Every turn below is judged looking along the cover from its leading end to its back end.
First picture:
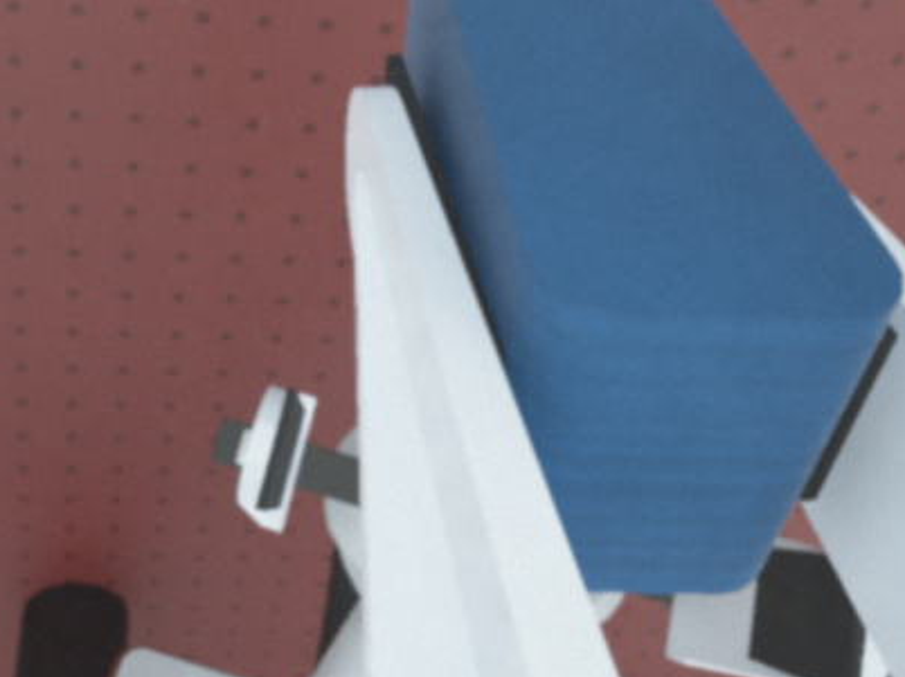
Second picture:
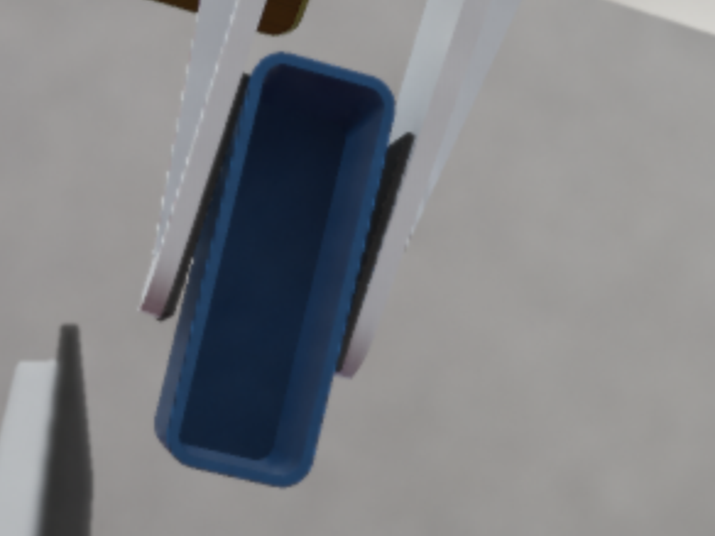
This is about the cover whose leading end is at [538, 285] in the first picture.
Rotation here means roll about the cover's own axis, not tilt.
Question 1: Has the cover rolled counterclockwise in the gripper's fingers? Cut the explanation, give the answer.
Yes
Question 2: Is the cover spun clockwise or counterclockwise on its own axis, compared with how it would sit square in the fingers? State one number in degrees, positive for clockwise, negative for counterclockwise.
-4
